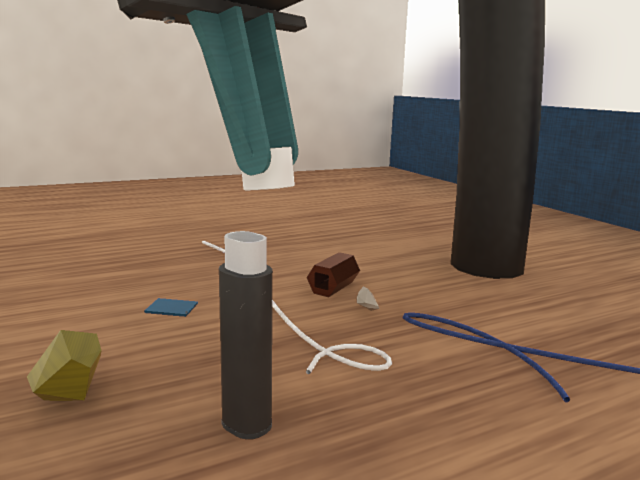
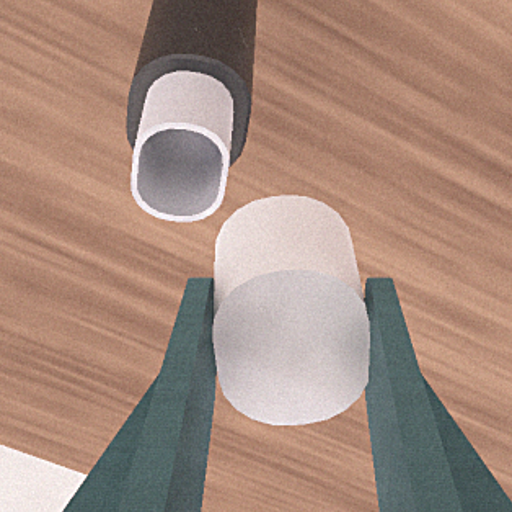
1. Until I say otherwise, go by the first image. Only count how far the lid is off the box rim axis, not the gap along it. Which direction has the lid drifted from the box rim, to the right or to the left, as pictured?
It has drifted to the right.
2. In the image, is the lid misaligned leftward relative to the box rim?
No
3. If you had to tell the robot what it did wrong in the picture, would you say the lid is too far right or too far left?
I'd say it's too far right.
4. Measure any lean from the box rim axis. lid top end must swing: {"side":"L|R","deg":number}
{"side":"R","deg":6}
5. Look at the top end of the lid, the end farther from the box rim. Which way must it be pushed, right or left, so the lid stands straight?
Right
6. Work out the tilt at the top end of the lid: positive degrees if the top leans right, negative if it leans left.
-6°
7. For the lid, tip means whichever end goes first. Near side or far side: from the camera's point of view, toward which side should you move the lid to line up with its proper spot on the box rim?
Near side
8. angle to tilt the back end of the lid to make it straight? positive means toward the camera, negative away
+8°
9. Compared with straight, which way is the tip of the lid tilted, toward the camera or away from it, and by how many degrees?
Toward the camera, 8°
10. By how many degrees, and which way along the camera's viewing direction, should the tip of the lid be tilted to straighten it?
8° away from the camera
